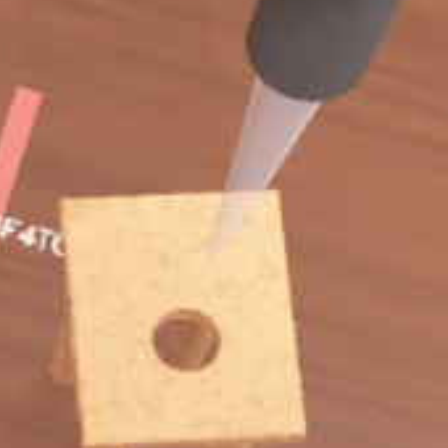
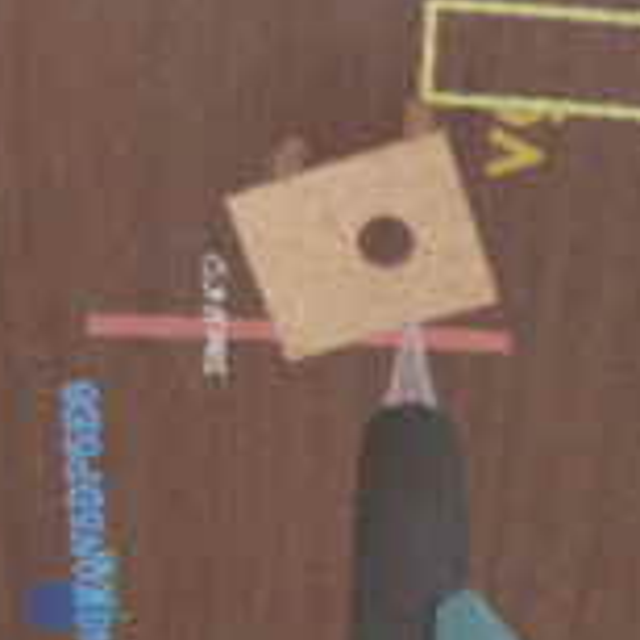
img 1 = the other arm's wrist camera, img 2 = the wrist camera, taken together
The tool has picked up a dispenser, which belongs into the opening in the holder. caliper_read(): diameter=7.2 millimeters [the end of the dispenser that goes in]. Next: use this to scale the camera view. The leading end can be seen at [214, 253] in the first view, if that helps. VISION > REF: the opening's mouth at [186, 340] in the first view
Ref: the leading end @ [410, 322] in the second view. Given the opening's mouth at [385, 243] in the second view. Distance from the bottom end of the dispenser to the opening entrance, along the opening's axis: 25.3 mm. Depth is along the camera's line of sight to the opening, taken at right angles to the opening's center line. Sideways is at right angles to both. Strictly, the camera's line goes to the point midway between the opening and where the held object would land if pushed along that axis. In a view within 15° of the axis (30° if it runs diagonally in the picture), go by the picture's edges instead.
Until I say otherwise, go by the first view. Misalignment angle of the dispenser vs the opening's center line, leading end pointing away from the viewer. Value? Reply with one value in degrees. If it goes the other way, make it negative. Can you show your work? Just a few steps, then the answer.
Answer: If it were straight, the dispenser would be seen about 33° from end-on
It's seen about 32° from end-on
Its back end leans 33 - 32 = 1° toward the viewer, so its leading end points away from the viewer
So: 1
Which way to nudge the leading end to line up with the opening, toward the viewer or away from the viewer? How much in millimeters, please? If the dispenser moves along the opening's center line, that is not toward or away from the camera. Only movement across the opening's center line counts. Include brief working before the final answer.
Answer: The first view: leading end at [214, 253], opening at [186, 340]
The second view: leading end at [410, 322], opening at [385, 243]
Let g be the gap along the axis, d the offset away from the first view's camera, and s the offset to the right in the first view
s ≈ -0.9 mm
In the first view it looks 9.2 mm out along the axis: 0.5 g + 0.86 d = 9.2
In the second view it looks 3.9 mm across the axis (right is positive): -1.0 d + 0.09 s = 3.9
Solving: g = 25.2 mm, d = -4.0 mm
So: 4.0 mm away
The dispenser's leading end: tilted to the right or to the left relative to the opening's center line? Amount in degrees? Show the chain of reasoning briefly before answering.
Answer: Leading end at [214, 253]
30 mm back along its center line: [291, 83]
If it were straight, that would be at [287, 80]
The difference has a component of 4.8 px to the right
At about 10.83 px/mm, that's 4.8 / 10.83 = 0.4 mm
Its back end leans asin(0.4 / 30) = 1° that way, so its leading end points to the left
So: 1° left
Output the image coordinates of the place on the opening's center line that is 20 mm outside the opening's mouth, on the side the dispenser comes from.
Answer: [224, 252]
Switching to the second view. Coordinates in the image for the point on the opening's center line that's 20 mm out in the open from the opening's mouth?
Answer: [382, 296]
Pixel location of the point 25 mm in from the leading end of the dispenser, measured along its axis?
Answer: [410, 406]
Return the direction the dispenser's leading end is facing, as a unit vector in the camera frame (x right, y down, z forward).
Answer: [0.00, -0.59, 0.81]
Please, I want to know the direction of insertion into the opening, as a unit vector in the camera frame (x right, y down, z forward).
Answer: [0.01, -0.60, 0.80]
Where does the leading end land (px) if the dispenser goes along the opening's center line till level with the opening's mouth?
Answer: [412, 252]
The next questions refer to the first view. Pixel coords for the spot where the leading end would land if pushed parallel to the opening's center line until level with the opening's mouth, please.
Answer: [167, 365]
